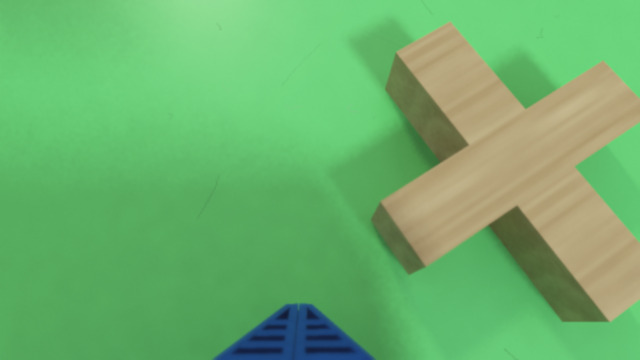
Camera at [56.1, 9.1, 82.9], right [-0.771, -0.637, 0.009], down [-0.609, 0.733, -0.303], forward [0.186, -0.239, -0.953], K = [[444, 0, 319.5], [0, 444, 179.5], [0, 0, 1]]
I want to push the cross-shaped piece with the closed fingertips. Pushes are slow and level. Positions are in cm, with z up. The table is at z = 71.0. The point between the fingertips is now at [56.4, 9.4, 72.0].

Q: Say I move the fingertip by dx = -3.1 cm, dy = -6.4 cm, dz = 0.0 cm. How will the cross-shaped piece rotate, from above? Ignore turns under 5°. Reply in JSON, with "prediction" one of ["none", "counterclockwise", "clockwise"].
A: {"prediction": "counterclockwise"}
